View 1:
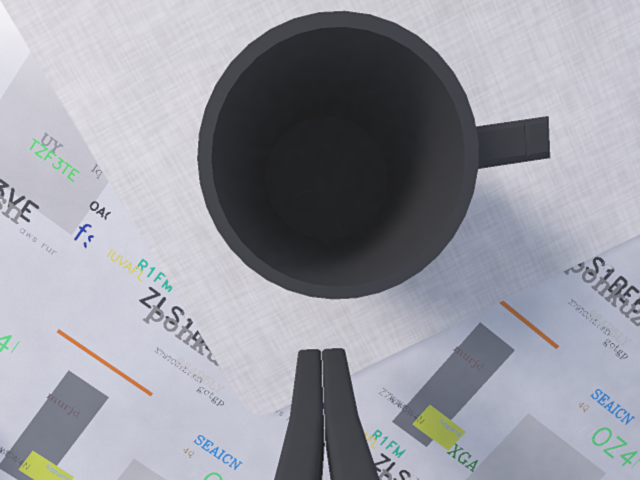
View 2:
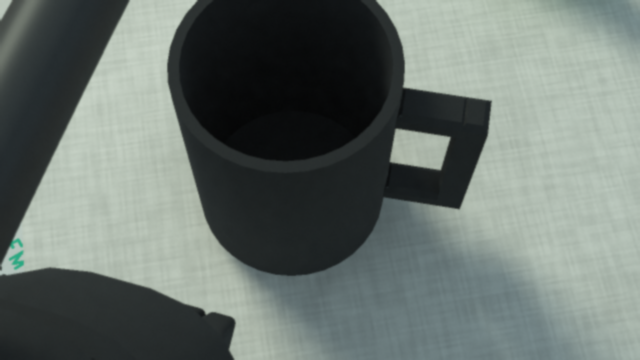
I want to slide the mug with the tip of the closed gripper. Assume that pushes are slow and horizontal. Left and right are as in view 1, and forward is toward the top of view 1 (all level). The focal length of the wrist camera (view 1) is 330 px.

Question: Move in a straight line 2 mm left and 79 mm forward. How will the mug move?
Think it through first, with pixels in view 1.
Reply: The push goes from (322, 366) to (316, 170).
In view 1, it goes mostly up.
The center of mass is at (345, 173).
The push's line passes left of the center of mass.
Pushing up, left of the center of mass, turns it clockwise.
Answer: It slides, and turns clockwise by about 20° (seen from above).
